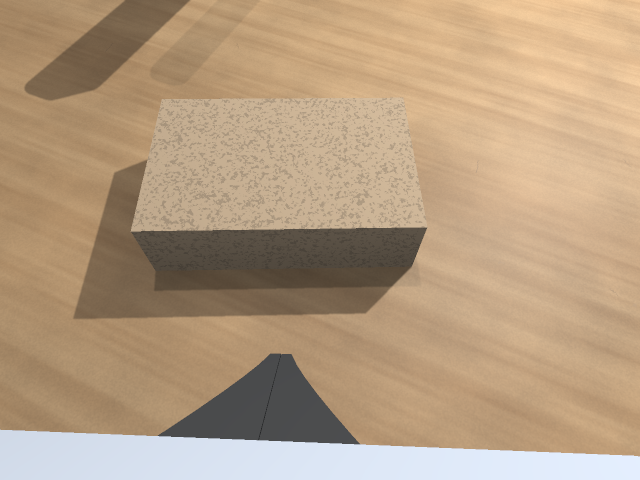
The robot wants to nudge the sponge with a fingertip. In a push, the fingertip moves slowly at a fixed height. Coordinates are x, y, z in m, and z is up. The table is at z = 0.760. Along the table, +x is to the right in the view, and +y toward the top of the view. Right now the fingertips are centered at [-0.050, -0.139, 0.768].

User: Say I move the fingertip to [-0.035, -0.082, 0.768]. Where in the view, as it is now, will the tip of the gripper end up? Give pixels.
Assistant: [325, 231]

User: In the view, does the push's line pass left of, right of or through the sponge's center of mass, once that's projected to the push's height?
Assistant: Right of it

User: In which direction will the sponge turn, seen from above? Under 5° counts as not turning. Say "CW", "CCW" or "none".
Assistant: CCW

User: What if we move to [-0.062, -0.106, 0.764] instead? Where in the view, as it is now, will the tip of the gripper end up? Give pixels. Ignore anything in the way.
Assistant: [255, 287]

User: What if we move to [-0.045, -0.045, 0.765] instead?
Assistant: [301, 165]

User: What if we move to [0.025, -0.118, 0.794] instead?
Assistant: [518, 283]
